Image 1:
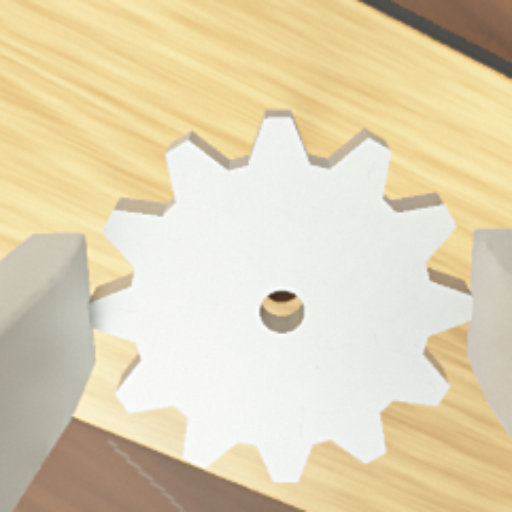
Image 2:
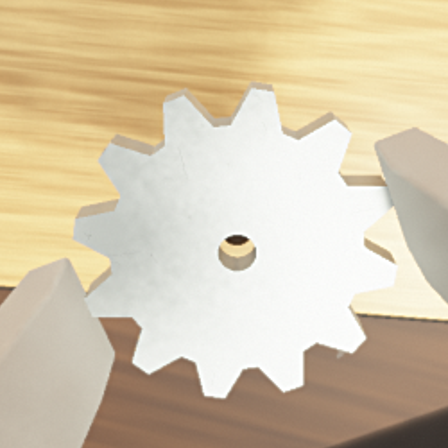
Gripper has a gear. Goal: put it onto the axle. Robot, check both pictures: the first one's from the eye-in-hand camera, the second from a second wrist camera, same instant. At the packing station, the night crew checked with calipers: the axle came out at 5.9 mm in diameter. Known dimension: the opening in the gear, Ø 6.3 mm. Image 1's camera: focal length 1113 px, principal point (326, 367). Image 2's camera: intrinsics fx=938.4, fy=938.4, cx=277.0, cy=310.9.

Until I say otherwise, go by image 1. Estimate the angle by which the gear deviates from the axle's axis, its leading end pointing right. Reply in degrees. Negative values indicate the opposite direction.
0
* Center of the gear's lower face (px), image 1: (281, 294)
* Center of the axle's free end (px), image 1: (281, 286)
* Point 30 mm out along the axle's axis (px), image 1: (282, 361)
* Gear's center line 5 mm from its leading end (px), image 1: (281, 306)
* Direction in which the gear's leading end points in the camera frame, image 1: [-0.05, -0.37, 0.93]
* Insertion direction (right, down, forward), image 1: [-0.04, -0.37, 0.93]
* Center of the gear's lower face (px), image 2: (237, 239)
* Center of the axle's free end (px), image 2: (236, 231)
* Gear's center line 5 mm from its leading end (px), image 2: (237, 248)
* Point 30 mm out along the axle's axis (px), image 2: (237, 293)
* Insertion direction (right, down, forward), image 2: [-0.04, -0.37, 0.93]
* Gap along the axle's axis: 4.3 mm
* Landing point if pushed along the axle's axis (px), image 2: (237, 231)
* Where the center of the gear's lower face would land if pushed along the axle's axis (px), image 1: (281, 285)
